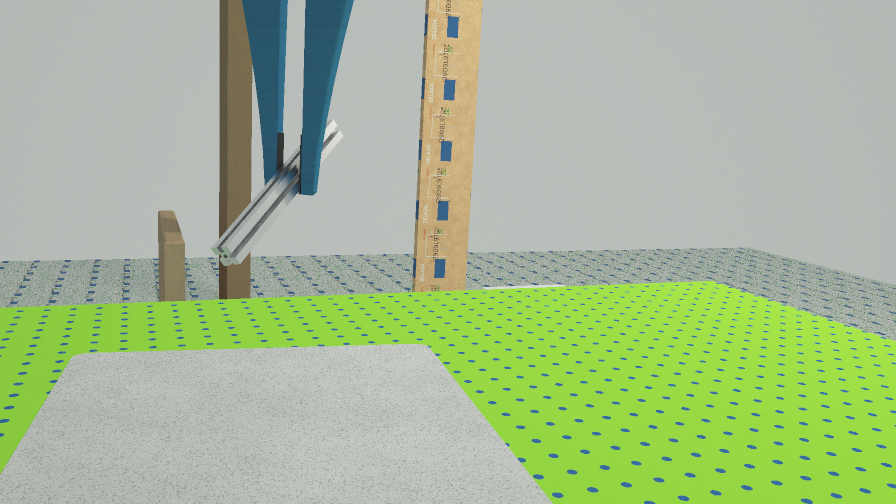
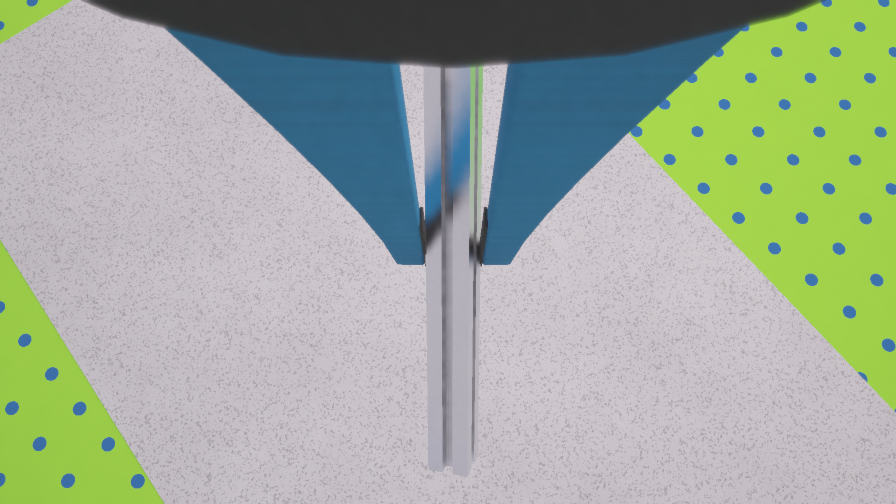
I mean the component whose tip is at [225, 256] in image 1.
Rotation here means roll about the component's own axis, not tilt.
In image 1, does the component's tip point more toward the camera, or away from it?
Toward
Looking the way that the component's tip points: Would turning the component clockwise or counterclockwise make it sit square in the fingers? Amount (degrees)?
Counterclockwise, 17°
